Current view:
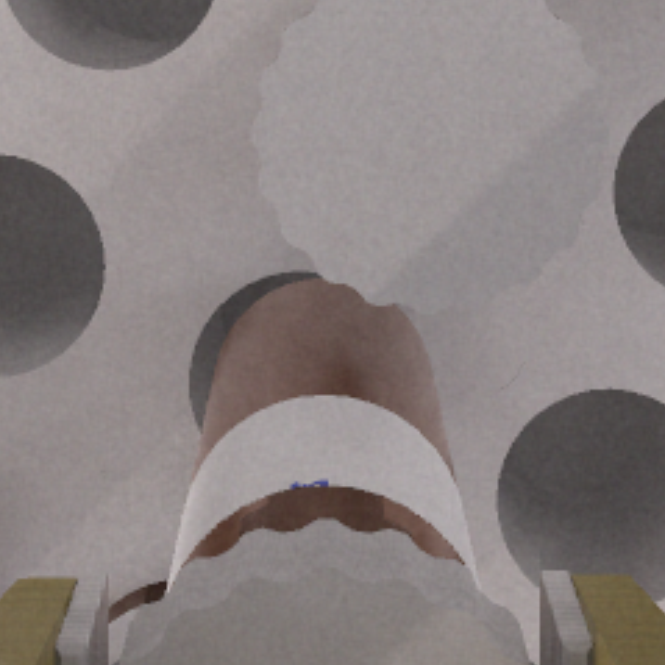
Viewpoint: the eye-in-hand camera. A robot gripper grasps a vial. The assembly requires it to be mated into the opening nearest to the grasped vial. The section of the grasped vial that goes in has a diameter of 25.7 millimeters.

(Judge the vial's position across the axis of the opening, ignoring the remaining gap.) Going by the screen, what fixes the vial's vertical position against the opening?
Bring it lower
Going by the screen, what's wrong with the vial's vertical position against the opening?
It's high
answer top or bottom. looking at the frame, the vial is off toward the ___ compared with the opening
top
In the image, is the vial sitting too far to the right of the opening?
Yes
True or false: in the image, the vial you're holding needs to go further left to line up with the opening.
True
